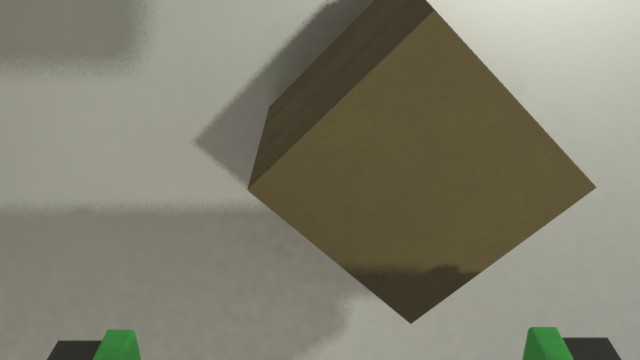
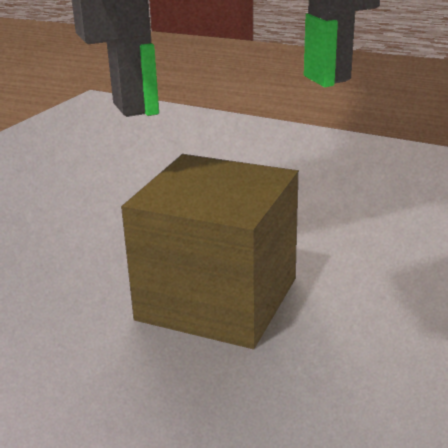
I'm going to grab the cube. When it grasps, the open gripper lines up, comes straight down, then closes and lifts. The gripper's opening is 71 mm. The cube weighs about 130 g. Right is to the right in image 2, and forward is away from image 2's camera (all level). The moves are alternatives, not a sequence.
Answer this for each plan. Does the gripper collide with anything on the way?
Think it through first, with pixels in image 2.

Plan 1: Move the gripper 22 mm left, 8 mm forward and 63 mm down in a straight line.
Path of the gripper's tip: (236, 94) to (190, 221)
Height above the table: 81 mm to 18 mm
Nothing is in the way.
Answer: No

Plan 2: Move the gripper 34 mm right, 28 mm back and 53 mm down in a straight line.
Path of the gripper's tip: (236, 94) to (321, 239)
Height above the table: 81 mm to 28 mm
After 37 mm, a finger hits the cube at (207, 198).
Answer: Yes

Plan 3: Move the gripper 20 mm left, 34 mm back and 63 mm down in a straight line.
Path of the gripper's tip: (236, 94) to (190, 270)
Height above the table: 81 mm to 18 mm
After 34 mm, a finger hits the cube at (135, 200).
Answer: Yes

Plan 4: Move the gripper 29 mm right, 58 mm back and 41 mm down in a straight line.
Path of the gripper's tip: (236, 94) to (321, 251)
Height above the table: 81 mm to 41 mm
After 55 mm, a finger hits the cube at (197, 211).
Answer: Yes
